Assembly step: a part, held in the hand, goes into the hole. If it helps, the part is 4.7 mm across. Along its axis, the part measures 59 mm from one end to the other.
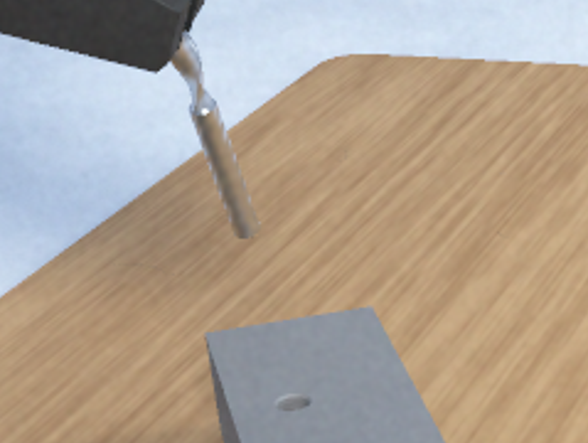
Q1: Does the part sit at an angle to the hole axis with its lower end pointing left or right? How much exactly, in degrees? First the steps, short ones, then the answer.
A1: Lower end at (247, 232)
30 mm back along its center line: (194, 85)
If it were straight, that would be at (222, 60)
The difference has a component of 30.7 px left
At about 6.23 px/mm, that's 30.7 / 6.23 = 4.9 mm
Its tail end leans asin(4.9 / 30) = 9° that way, so its lower end points right
Answer: right, 9°

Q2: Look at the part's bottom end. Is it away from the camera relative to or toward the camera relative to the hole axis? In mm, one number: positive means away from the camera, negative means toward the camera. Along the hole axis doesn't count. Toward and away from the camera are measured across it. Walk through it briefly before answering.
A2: Lower end at (247, 232), hole at (292, 402)
Gap along the axis ≈ 32.9 mm
Pushed straight in, it lands at (272, 401)
Its miss has a component of 3.6 px away from the camera
Scale that way ≈ 2.43 px/mm
Offset = 3.6 / 2.43 = 1.5 mm
Answer: +1.5

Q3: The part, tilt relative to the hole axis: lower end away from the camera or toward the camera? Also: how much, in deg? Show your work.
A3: If it were straight, the part would be seen about 69° from end-on
It's seen about 55° from end-on
Its tail end leans 69 - 55 = 14° toward the camera, so its lower end points away from the camera
Answer: away, 14°

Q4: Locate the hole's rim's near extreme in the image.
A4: (293, 409)

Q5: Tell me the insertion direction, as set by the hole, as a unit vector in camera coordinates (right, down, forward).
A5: [0.04, 0.84, 0.54]

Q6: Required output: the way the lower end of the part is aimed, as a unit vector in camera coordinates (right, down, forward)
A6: [0.14, 0.65, 0.75]
